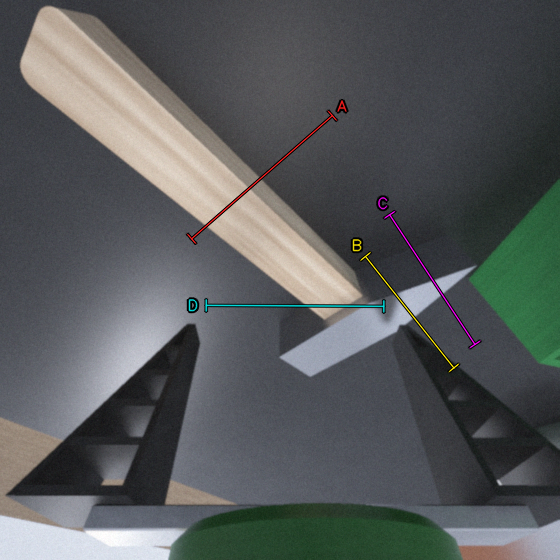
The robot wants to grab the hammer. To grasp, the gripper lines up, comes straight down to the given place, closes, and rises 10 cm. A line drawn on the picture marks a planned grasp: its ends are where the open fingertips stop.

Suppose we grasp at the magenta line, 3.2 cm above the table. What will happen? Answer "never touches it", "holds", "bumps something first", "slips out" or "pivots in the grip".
never touches it

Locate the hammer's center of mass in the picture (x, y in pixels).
(342, 307)
